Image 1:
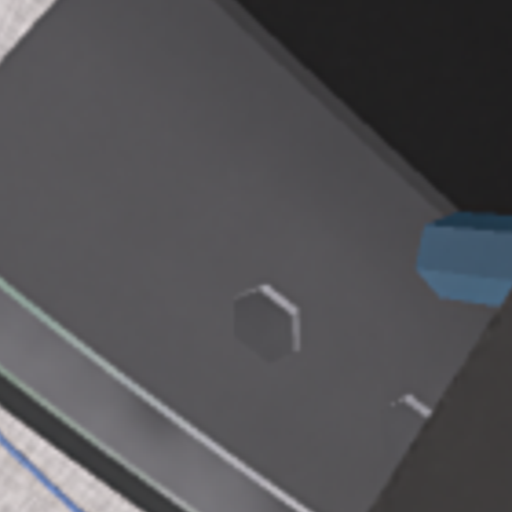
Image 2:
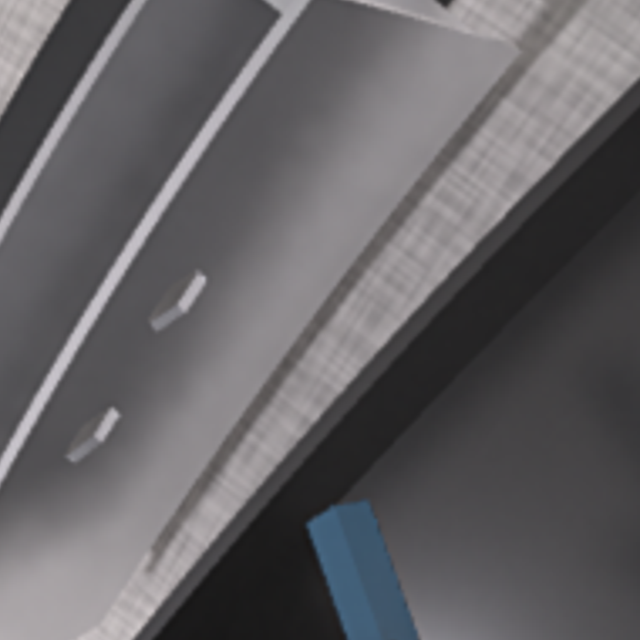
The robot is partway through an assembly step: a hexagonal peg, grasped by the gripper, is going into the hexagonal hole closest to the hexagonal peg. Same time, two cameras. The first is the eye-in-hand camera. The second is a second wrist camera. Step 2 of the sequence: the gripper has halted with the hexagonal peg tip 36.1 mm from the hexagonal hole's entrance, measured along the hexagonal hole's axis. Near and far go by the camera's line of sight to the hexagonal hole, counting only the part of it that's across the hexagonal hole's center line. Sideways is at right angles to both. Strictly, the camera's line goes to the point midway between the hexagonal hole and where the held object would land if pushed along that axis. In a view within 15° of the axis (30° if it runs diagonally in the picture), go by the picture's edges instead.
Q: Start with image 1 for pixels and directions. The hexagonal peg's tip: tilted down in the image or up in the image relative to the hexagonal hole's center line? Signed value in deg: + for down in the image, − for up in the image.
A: -25
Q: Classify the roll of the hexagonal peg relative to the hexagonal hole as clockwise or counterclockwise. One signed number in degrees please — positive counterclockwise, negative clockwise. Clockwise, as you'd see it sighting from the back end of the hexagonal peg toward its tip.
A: 0
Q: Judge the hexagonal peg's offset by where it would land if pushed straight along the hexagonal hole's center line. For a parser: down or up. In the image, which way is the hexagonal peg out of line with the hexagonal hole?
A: down
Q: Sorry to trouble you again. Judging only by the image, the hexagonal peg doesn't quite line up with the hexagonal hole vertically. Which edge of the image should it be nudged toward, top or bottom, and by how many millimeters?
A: Top, 6 mm
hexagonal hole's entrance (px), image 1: (267, 323)
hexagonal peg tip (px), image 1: (447, 254)
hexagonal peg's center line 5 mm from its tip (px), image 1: (477, 257)
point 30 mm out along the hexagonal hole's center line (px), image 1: (394, 223)
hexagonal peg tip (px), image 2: (340, 515)
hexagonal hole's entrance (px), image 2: (177, 300)
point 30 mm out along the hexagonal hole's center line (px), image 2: (340, 448)
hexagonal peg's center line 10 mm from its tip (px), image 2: (365, 587)
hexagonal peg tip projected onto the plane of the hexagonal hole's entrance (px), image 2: (141, 333)
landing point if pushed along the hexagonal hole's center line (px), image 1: (285, 370)
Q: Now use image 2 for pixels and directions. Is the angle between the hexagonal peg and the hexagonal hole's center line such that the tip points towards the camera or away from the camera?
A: away
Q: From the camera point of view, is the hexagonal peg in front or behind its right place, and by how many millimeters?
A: In front, 1 mm
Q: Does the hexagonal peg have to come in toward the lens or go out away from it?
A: out
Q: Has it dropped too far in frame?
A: Yes
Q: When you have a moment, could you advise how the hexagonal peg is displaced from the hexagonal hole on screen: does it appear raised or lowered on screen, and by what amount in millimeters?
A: Lowered, 6 mm
